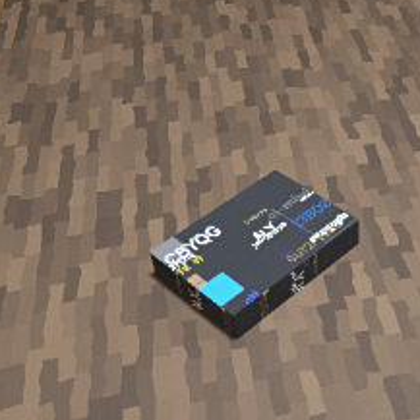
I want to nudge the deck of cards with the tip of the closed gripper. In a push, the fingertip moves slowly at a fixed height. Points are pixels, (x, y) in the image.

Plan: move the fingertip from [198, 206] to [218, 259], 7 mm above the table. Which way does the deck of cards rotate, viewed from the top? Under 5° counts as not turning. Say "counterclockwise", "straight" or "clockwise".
counterclockwise
